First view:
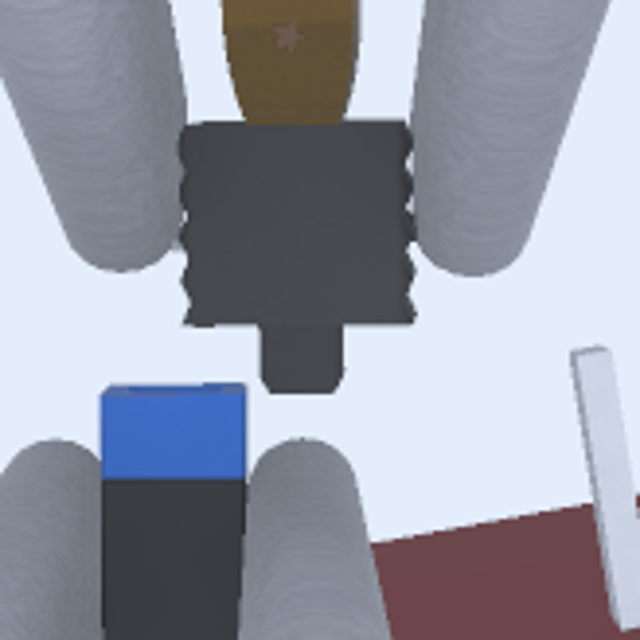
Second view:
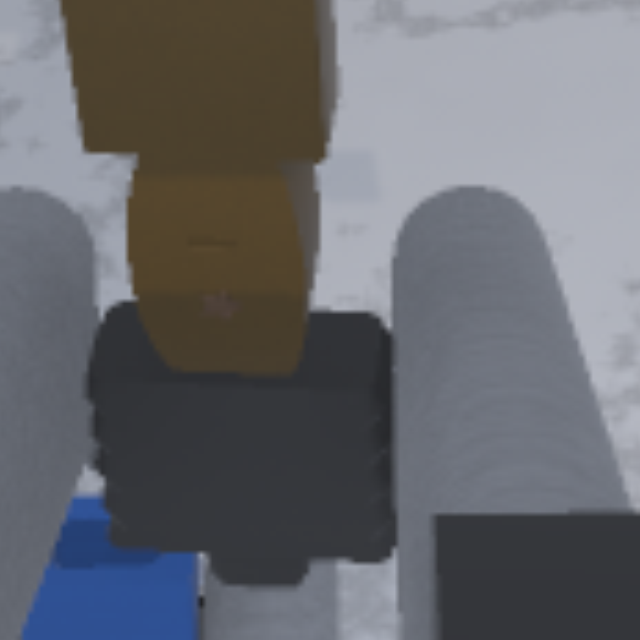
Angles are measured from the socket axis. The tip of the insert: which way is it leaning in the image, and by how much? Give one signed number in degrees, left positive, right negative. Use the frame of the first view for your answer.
-1.8°
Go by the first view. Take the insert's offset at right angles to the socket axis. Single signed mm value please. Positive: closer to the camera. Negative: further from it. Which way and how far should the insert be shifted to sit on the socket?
-4.6
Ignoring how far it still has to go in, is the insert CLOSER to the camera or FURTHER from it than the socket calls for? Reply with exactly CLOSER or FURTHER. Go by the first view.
CLOSER
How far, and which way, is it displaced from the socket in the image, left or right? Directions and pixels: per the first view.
12.3 mm right
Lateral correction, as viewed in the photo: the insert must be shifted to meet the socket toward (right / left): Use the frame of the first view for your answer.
Left
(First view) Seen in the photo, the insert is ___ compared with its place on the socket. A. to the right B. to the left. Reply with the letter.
A
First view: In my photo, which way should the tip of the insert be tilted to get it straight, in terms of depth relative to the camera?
Toward the camera
